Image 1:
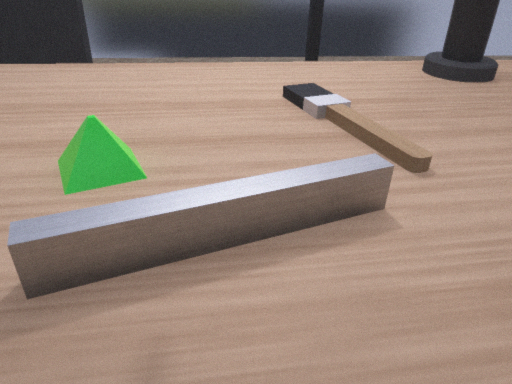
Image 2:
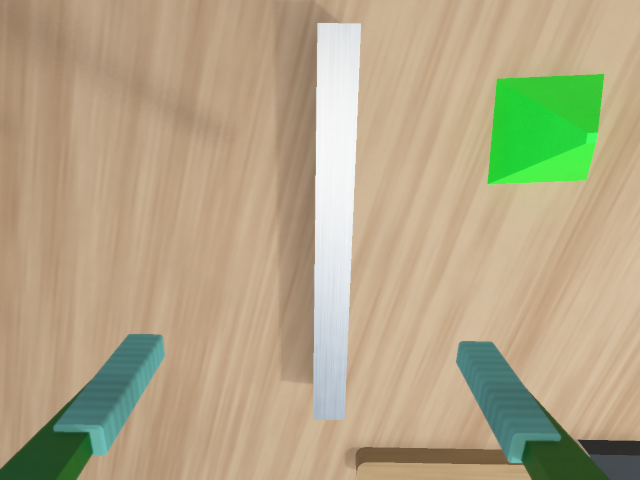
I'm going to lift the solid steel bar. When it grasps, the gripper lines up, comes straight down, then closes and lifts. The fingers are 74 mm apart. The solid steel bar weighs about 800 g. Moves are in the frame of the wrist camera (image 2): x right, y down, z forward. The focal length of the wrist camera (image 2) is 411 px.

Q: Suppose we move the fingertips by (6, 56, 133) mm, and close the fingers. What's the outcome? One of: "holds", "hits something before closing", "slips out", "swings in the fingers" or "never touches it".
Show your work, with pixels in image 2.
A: Open fingertips: (262, 383) and (390, 386)
Their height above the table: 15 mm
Way in: clear.
The fingers overlap it by 15 mm from their tips.
Width at the pads: 17 mm
Once gripped, the pads press on it head-on.
Weight: about 800 g
Center of mass: (332, 243), 87 mm horizontally from the middle of where it's gripped
That's more twist than the pads can resist.
Answer: swings in the fingers

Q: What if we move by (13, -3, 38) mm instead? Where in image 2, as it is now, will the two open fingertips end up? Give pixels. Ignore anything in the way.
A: (243, 308) and (457, 313)

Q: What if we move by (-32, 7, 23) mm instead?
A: (87, 350) and (327, 355)

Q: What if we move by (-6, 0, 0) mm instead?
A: (140, 345) and (432, 351)
